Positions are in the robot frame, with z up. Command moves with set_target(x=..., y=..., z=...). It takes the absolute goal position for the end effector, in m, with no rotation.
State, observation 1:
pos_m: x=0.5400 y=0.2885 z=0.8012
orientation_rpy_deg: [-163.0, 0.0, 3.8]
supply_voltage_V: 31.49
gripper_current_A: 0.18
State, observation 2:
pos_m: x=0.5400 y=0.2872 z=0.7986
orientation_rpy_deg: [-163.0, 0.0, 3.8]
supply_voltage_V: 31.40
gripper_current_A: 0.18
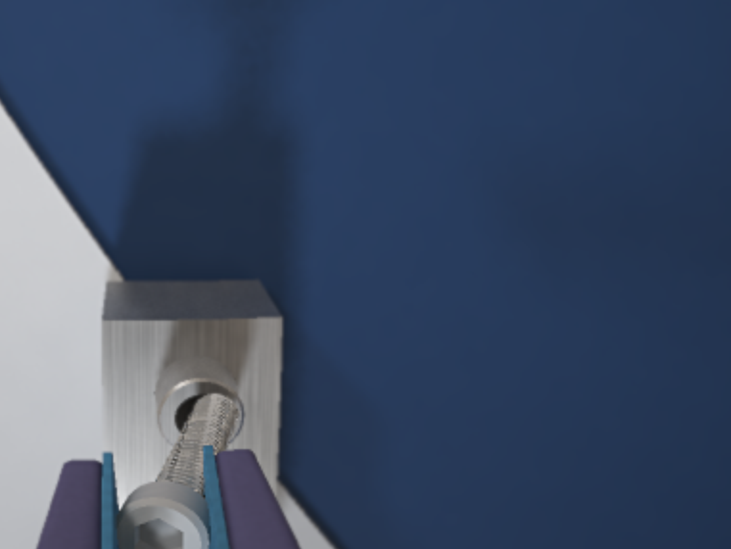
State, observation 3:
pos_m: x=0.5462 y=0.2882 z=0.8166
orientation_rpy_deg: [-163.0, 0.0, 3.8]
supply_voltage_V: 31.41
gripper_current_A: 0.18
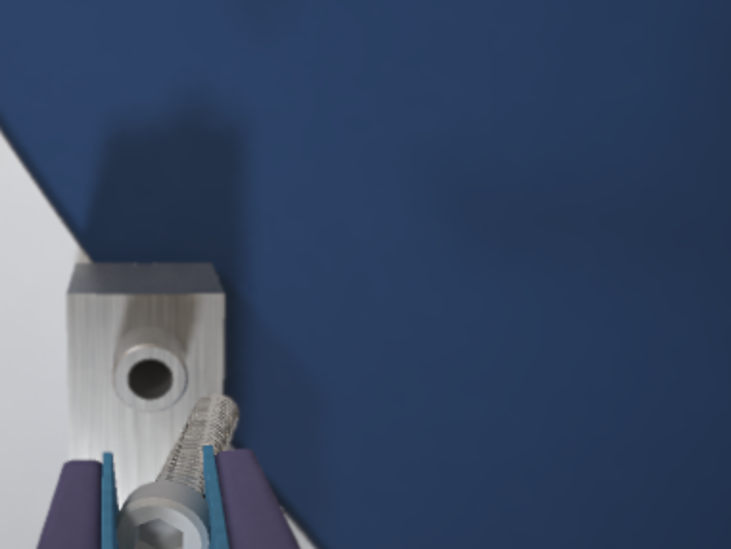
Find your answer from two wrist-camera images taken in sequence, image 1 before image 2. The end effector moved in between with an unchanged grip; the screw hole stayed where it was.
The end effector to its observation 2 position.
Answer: set_target(x=0.5400, y=0.2872, z=0.7986)
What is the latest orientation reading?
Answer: [-163.0, 0.0, 3.8]
